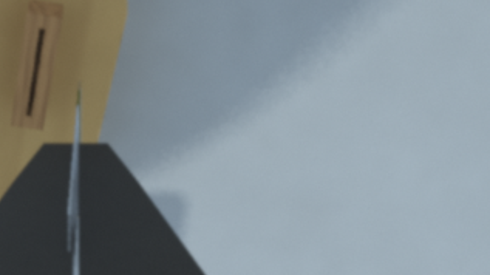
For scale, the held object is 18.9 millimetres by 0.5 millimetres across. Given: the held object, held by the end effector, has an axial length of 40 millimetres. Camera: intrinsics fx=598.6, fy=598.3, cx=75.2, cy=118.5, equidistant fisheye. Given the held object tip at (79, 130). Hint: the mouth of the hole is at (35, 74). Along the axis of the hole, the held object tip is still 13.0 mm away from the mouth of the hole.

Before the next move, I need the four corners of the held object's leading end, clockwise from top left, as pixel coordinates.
(78, 82), (81, 82), (80, 174), (78, 174)
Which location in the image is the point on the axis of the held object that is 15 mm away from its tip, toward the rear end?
(76, 173)
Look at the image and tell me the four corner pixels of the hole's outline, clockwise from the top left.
(39, 28), (45, 29), (31, 117), (26, 116)
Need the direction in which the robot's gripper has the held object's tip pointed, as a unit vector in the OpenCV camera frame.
[0.04, -0.44, 0.90]
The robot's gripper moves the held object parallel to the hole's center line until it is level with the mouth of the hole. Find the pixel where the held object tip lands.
(79, 93)
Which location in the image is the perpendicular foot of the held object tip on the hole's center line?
(30, 110)
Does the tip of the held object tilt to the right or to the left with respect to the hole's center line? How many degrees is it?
right, 2 degrees
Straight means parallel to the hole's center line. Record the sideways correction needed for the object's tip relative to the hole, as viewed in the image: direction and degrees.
Left, 2°
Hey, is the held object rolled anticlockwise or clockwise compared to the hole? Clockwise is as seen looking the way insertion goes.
anticlockwise
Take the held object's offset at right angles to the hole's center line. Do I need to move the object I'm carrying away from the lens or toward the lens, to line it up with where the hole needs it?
I need to move it toward the lens.
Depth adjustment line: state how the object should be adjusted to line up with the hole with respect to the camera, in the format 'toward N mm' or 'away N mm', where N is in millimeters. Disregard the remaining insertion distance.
toward 3.4 mm
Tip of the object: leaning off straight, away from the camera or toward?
Away
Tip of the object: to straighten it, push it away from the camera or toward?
Toward
